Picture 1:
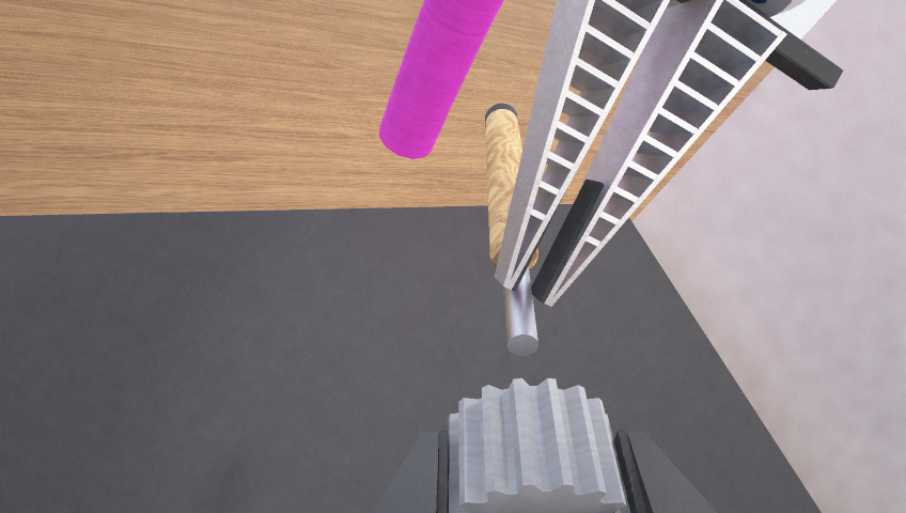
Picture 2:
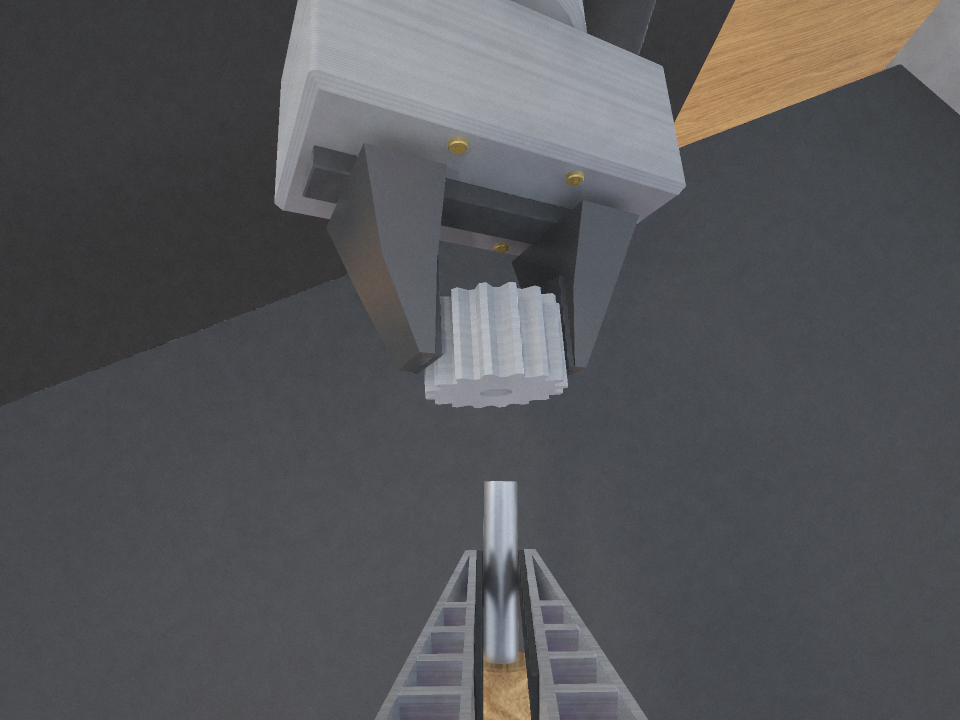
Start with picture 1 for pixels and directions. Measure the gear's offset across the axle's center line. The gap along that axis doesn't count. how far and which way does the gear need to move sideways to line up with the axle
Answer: 0.9 mm right
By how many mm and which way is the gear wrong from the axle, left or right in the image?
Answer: 0.9 mm left
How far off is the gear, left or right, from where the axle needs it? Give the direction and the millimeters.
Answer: 0.9 mm left
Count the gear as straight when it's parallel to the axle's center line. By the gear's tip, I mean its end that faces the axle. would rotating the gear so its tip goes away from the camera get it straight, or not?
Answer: yes
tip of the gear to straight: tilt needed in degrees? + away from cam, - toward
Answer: +5°
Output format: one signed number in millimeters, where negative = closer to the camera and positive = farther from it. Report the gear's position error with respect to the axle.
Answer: 2.8
